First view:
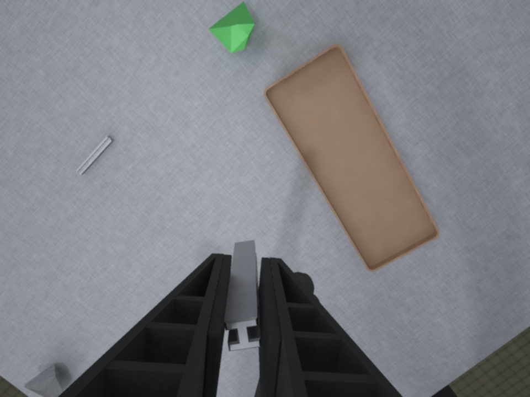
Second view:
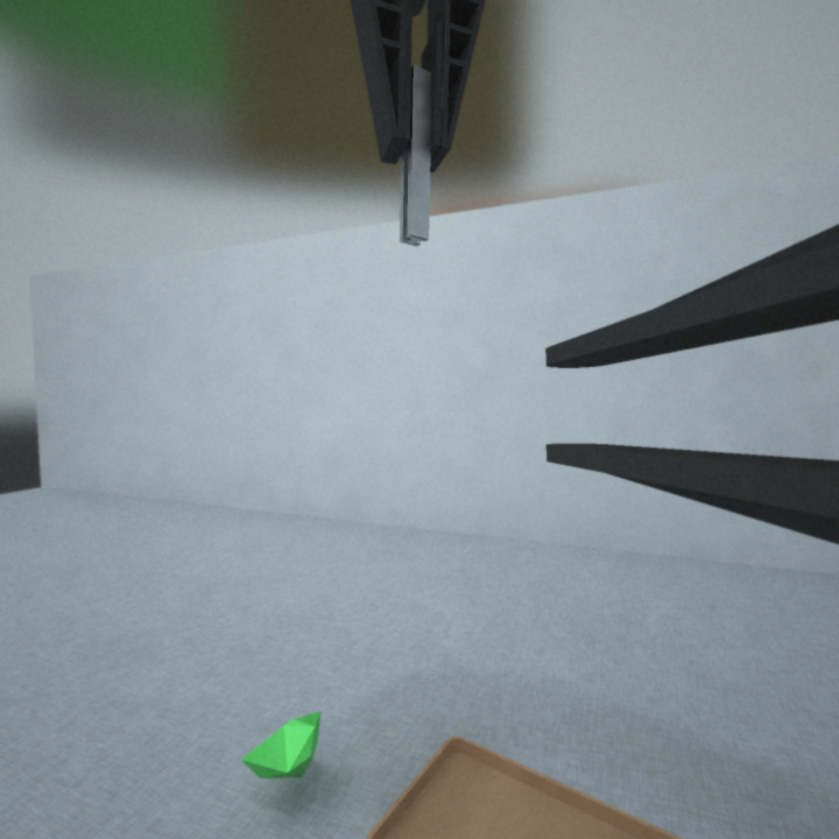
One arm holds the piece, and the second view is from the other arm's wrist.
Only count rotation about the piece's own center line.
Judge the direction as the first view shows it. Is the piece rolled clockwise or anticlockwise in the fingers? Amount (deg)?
Anticlockwise, 13°

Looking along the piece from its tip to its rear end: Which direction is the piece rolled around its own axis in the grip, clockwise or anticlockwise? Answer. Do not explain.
Clockwise

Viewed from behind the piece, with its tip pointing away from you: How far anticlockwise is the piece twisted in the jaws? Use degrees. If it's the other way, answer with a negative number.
13

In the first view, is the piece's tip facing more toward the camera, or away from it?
Away
